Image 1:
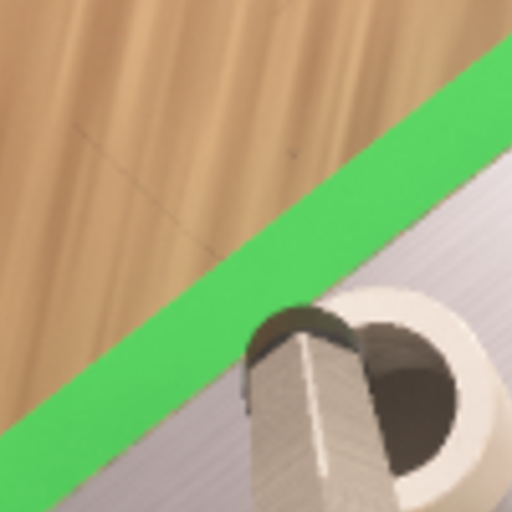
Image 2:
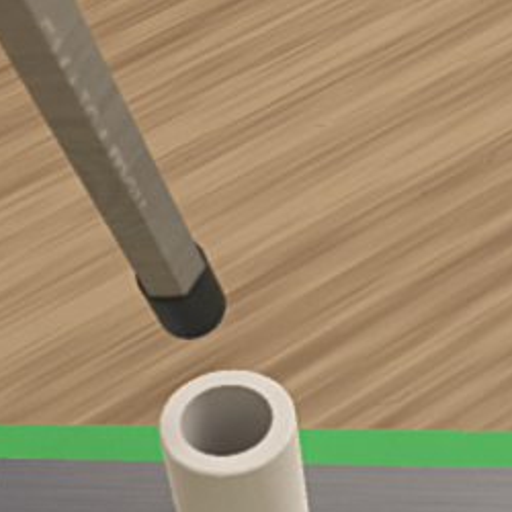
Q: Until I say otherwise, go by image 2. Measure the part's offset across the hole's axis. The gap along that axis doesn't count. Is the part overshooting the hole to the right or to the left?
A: left

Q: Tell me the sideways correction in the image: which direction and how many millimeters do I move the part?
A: Right, 2 mm

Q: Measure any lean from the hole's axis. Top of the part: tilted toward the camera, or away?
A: Toward

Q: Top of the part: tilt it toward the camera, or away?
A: Away

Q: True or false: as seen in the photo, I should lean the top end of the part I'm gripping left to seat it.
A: False

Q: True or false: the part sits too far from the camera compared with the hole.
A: True
